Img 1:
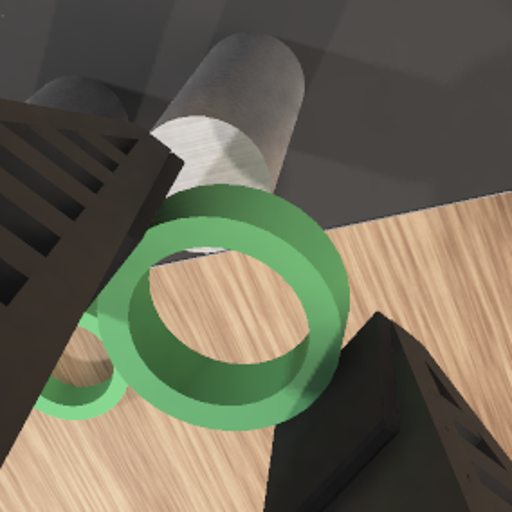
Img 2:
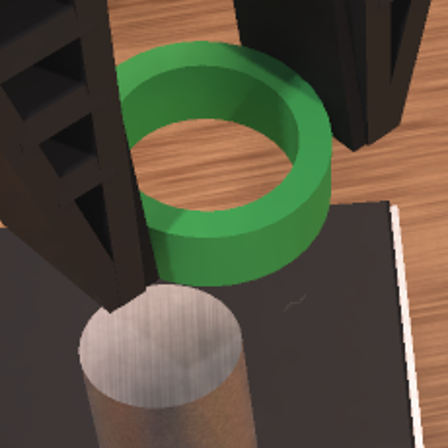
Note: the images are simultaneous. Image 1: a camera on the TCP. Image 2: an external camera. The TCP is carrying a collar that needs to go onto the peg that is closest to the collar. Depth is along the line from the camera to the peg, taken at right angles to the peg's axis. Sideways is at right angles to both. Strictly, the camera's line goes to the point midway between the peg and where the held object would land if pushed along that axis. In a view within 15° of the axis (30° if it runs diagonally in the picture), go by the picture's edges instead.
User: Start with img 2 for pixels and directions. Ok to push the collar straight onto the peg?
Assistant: No. Tilt the collar's tail end 4° left and 5° away from the camera, pivoting on its leading end. Shift the collar 7.3 mm left and 4.1 mm towards the camera. Then guide it straight on.
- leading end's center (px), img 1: (233, 290)
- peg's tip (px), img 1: (200, 186)
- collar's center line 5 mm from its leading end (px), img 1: (223, 314)
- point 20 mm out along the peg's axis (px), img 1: (168, 248)
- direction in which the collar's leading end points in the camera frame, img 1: [0.16, -0.48, 0.86]
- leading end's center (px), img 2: (207, 189)
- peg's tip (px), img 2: (160, 345)
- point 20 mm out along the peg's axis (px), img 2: (136, 212)
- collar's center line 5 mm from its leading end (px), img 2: (205, 156)
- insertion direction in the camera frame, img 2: [-0.03, 0.55, 0.84]
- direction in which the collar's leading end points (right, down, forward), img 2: [-0.12, 0.48, 0.87]
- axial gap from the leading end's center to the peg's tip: 17.7 mm
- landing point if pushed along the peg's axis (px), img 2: (224, 306)
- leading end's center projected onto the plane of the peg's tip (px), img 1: (253, 231)

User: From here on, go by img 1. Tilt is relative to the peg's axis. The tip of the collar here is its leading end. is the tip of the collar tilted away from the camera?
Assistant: no

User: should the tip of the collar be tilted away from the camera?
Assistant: yes

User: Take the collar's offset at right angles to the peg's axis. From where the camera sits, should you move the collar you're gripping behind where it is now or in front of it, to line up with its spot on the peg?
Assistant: In front
